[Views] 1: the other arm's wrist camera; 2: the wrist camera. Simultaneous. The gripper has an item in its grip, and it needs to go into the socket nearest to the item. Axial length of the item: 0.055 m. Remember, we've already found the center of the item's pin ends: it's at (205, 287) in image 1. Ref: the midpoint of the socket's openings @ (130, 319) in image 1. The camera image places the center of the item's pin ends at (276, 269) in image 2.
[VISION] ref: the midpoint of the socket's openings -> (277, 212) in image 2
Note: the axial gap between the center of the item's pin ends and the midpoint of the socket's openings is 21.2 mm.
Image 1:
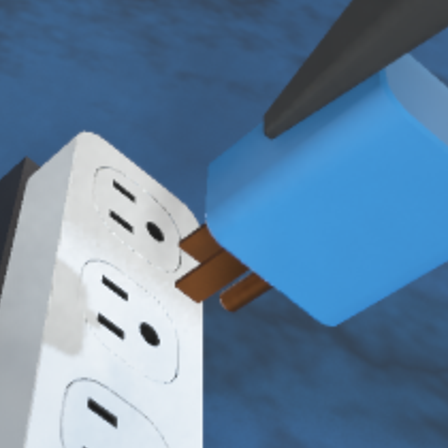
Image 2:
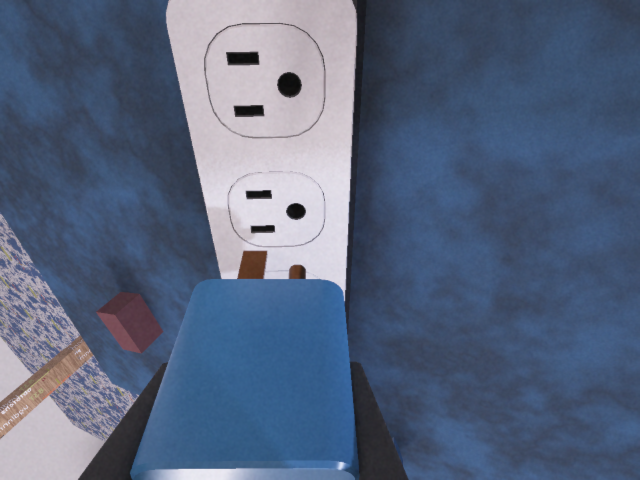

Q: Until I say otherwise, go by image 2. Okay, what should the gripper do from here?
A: Move the item 1.2 mm left and 5.3 mm closer to the camera. Then slide it straight in.
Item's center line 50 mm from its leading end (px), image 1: (424, 138)
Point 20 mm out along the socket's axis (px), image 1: (199, 272)
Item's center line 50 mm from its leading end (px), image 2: (254, 465)
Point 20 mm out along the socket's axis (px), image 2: (273, 251)
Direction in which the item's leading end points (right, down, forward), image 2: [-0.01, -0.61, 0.79]
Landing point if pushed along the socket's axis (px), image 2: (279, 226)
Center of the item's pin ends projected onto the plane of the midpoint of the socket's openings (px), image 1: (130, 337)
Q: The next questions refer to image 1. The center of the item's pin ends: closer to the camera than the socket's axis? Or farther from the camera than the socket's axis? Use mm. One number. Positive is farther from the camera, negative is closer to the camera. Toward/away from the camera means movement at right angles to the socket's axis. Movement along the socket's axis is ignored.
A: -4.4
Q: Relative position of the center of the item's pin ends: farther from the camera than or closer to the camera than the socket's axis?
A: Closer
